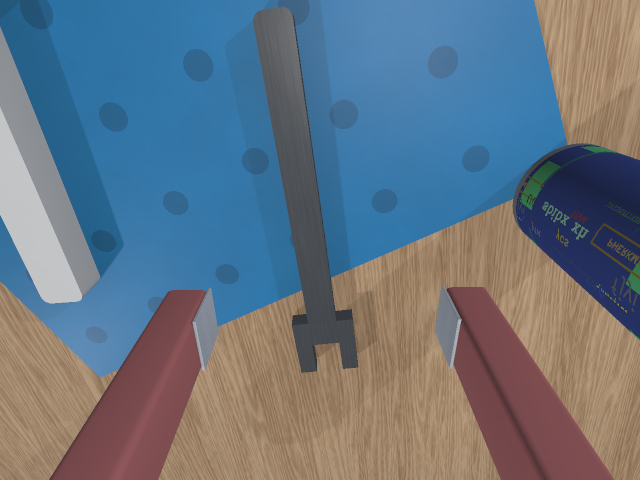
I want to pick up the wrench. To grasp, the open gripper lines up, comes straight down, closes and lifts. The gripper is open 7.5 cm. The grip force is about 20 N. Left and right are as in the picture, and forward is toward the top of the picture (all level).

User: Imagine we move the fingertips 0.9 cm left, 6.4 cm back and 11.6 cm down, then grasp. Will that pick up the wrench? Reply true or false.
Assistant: true

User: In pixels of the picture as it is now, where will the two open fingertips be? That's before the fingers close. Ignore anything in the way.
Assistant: (255, 283) and (365, 281)
